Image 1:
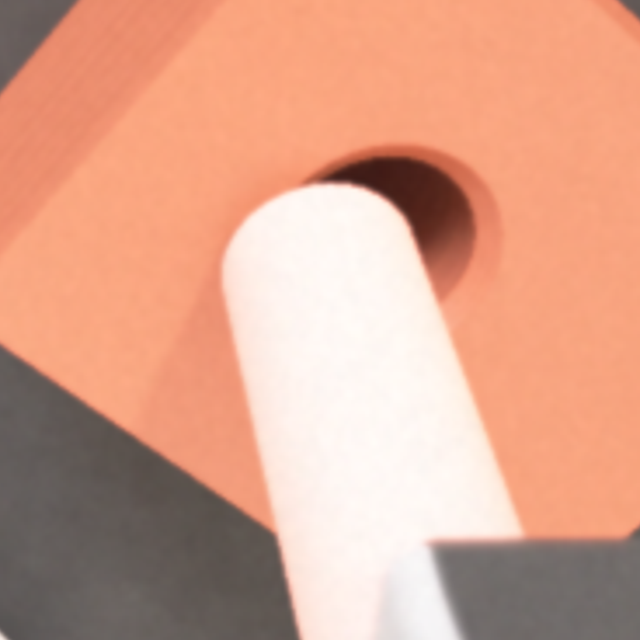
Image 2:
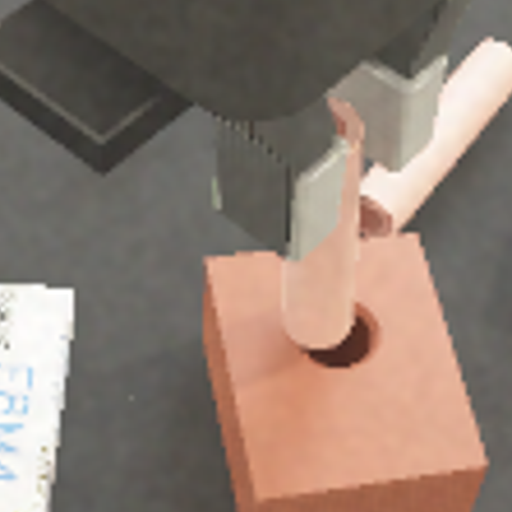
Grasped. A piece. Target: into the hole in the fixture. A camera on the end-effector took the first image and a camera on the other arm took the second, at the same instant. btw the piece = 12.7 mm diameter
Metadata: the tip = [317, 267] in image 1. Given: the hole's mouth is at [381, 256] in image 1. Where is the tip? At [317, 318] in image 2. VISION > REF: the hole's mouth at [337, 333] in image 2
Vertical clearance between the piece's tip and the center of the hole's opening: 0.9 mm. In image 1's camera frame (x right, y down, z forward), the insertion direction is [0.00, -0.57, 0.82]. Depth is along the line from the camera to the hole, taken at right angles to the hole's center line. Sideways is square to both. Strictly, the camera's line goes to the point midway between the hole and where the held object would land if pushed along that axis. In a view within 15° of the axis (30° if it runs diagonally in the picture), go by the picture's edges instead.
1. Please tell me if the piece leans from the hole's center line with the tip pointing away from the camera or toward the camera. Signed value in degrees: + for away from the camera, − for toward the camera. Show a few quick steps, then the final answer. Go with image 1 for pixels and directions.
Tip at [317, 267]
20 mm back along its center line: [374, 458]
If it were straight, that would be at [377, 425]
The difference has a component of 30.1 px away from the camera
At about 14.1 px/mm, that's 30.1 / 14.1 = 2.1 mm
Its back end leans asin(2.1 / 20) = 6° that way, so its tip points toward the camera
Final answer: -6
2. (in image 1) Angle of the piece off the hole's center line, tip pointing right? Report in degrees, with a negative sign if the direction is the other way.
3
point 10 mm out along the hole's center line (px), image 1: [414, 328]
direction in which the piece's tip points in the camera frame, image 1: [-0.01, -0.66, 0.75]
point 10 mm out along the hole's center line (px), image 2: [342, 301]
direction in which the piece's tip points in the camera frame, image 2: [0.04, 0.48, 0.88]
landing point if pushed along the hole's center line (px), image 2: [317, 320]
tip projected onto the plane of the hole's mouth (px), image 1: [315, 261]
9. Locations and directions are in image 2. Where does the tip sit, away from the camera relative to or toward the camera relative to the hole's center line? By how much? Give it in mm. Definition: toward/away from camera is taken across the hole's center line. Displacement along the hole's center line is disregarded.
away, 2.0 mm
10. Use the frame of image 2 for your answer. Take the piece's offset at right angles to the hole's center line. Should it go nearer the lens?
Yes
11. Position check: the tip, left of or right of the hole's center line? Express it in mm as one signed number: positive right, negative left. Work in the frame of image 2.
-4.0
